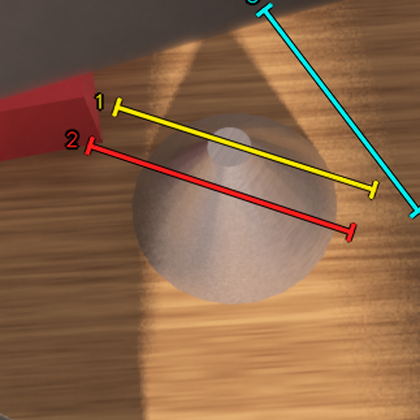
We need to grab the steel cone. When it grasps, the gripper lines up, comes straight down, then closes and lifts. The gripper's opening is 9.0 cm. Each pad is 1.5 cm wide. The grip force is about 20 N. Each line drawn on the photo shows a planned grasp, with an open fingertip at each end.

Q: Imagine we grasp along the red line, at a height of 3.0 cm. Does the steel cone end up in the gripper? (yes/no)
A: no
